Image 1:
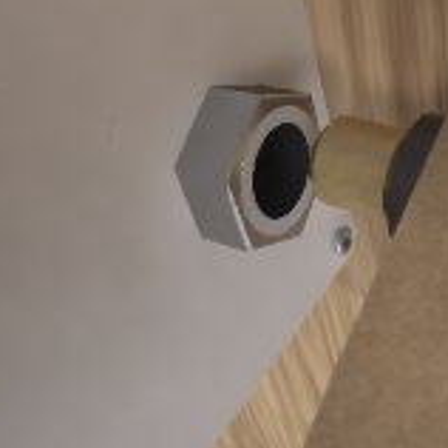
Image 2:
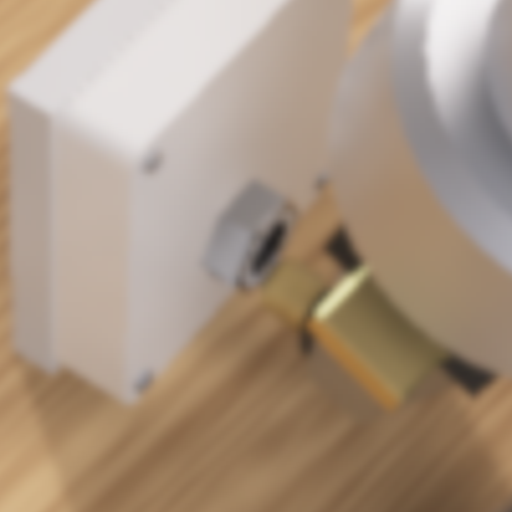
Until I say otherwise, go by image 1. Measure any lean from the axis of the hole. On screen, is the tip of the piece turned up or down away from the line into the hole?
up
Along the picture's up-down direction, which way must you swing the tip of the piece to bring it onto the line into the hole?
Downward
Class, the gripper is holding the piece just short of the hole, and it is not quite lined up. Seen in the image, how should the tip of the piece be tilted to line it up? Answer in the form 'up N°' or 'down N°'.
down 3°
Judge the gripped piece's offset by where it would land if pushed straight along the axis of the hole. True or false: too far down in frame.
False
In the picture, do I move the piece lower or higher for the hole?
Move it lower in the picture.
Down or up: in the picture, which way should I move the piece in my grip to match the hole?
down
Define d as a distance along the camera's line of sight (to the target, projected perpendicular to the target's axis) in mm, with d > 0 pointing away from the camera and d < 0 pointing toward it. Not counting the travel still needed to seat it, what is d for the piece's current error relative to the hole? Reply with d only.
6
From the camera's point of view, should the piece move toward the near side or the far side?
Toward the near side.
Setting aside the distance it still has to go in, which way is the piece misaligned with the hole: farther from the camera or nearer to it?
Farther
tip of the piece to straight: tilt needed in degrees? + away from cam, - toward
+4°
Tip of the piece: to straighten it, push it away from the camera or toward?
Away
